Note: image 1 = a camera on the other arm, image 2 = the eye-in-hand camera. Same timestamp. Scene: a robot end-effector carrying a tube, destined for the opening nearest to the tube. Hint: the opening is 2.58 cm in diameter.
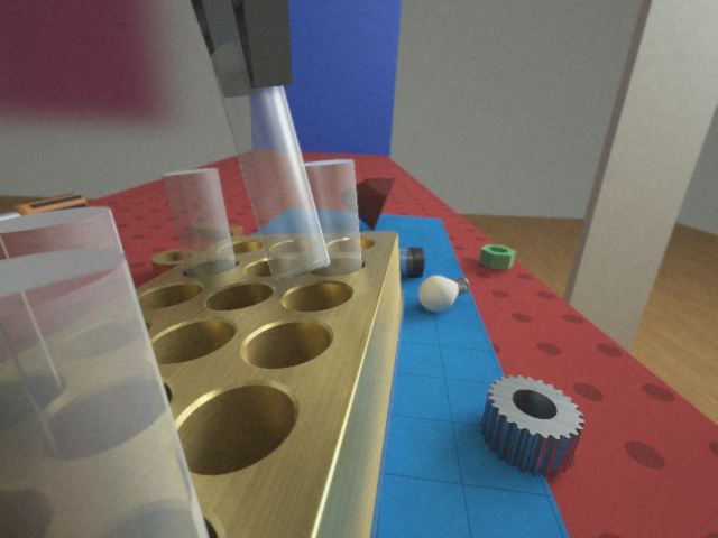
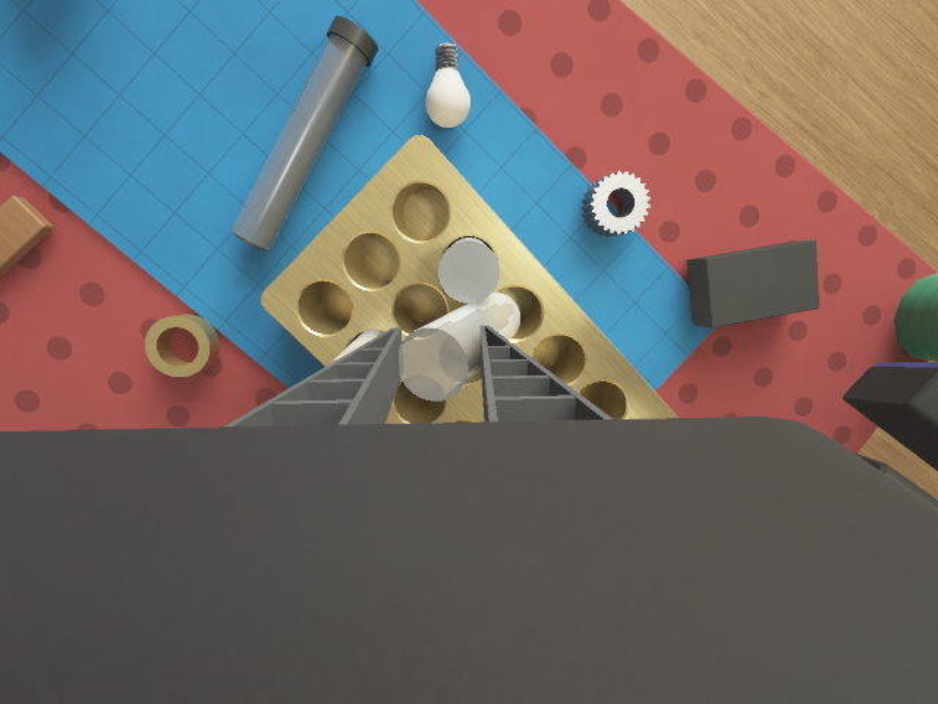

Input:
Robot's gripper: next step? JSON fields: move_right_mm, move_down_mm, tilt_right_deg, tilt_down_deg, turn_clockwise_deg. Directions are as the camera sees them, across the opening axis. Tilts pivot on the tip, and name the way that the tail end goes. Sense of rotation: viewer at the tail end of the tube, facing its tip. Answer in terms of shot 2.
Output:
{"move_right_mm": 9.4, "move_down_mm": -0.4, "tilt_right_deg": 17, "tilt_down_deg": -1, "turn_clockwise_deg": 0}
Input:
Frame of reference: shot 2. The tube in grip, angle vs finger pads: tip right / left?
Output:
Right
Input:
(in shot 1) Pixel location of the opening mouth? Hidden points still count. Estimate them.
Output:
[317, 294]
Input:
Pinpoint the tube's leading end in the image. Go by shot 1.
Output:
[302, 272]
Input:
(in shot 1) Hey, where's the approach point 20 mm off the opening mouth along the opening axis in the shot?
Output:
[311, 244]
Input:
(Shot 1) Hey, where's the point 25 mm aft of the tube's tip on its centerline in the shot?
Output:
[285, 210]
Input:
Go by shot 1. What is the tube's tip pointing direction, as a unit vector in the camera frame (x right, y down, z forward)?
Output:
[0.25, 0.96, 0.09]
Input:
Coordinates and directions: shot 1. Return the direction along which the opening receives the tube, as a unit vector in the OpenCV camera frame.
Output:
[0.08, 0.94, 0.32]
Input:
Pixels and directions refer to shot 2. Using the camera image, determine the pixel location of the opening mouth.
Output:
[515, 313]
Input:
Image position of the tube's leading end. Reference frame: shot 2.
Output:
[496, 317]
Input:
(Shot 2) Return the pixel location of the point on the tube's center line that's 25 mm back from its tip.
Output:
[482, 327]
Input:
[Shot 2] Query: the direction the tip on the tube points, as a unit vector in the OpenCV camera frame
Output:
[0.29, -0.24, 0.93]
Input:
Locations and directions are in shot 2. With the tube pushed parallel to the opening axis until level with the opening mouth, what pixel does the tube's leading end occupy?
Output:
[495, 314]
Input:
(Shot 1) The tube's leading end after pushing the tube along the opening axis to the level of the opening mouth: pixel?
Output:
[304, 288]
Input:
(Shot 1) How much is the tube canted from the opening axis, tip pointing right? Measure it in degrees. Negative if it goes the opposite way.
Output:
8
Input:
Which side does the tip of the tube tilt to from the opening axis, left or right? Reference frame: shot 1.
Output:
Right
